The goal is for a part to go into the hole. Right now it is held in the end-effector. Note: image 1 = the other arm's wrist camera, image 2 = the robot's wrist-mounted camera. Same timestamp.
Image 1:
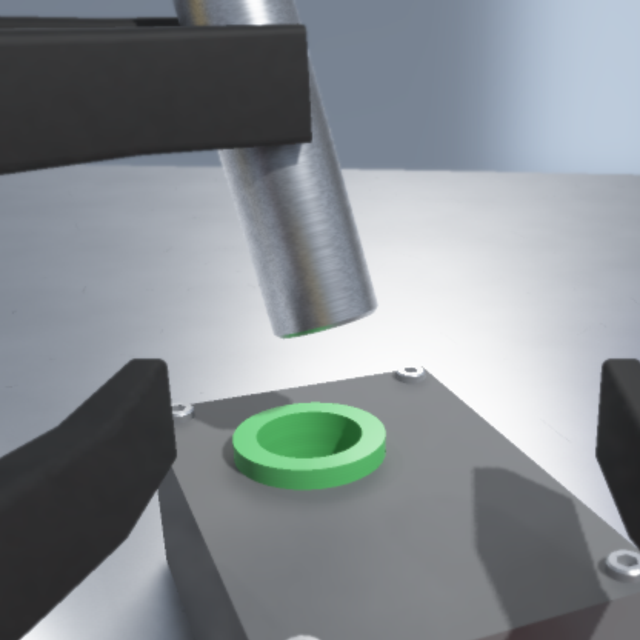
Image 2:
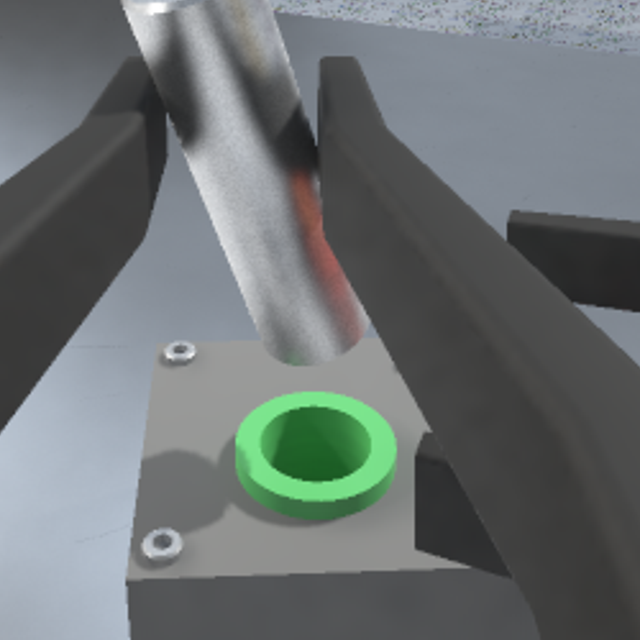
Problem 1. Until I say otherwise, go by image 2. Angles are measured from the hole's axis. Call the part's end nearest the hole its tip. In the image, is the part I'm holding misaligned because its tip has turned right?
Yes
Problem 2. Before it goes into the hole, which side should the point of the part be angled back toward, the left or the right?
It should be angled back toward the left.
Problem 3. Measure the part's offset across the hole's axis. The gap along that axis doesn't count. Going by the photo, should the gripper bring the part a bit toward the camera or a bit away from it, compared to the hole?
A bit toward the camera, 4.4 mm.
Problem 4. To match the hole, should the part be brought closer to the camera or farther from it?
Closer
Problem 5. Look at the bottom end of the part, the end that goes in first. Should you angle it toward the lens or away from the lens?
toward
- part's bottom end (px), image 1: (327, 324)
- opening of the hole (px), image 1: (309, 433)
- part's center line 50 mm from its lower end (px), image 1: (247, 47)
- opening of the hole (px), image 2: (315, 442)
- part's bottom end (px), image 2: (316, 326)
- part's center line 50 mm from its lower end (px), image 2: (231, 94)
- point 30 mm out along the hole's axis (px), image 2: (318, 300)
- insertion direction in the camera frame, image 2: [0.00, 0.93, 0.36]
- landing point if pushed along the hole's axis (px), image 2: (315, 426)
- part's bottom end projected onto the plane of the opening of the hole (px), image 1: (331, 430)
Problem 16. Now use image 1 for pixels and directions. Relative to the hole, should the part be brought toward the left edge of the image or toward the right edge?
It should be brought toward the left edge.
